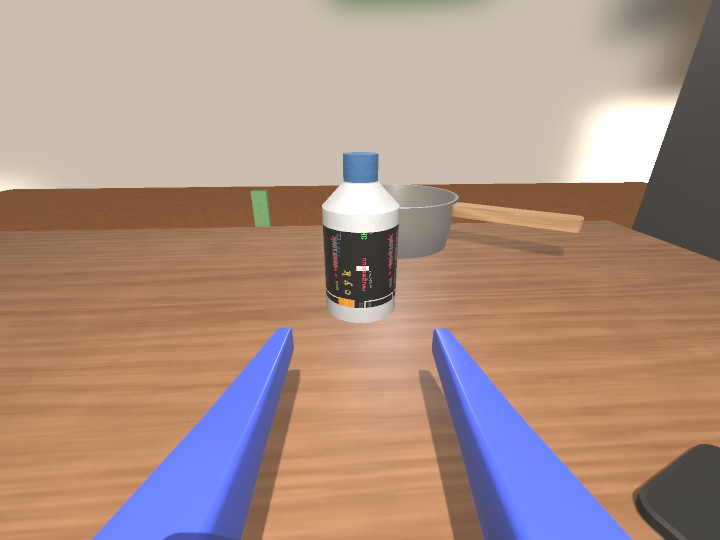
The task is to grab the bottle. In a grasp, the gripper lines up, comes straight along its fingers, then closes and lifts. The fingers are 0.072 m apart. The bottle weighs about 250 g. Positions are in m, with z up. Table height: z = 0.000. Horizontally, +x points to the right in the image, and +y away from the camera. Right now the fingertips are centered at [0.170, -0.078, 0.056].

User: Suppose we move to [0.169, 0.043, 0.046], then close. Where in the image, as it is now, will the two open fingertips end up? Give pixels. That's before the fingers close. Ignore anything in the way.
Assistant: [318, 263] and [402, 264]

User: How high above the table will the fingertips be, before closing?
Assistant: 0.046 m

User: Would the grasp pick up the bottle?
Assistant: Yes

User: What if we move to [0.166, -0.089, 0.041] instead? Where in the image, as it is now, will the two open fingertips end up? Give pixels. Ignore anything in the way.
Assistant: [284, 376] and [427, 376]

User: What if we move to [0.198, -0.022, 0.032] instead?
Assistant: [350, 319] and [452, 319]

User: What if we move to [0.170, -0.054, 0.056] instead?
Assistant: [300, 313] and [423, 314]
